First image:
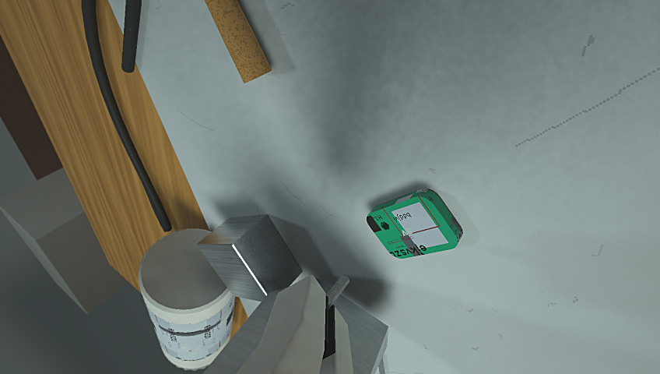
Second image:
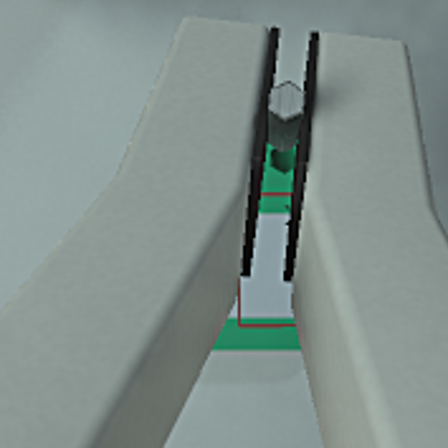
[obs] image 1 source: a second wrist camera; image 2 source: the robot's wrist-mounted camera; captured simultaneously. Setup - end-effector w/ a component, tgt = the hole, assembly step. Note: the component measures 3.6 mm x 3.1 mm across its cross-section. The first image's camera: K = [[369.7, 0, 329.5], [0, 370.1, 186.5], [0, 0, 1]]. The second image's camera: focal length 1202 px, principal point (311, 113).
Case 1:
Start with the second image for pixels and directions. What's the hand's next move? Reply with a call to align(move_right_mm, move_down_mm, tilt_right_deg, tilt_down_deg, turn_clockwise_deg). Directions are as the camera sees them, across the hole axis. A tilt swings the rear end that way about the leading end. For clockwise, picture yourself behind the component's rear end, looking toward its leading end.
align(0.6, 0.1, 0, 0, -7)
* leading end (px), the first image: (345, 278)
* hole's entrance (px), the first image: (384, 225)
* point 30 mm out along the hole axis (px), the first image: (345, 276)
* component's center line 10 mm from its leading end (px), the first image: (330, 298)
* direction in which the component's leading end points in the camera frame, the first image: [0.56, -0.54, 0.63]
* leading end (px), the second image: (282, 137)
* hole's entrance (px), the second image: (284, 158)
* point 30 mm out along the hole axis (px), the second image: (287, 138)
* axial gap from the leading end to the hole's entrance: 3.0 cm
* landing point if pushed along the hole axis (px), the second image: (280, 157)
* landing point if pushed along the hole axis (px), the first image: (385, 227)
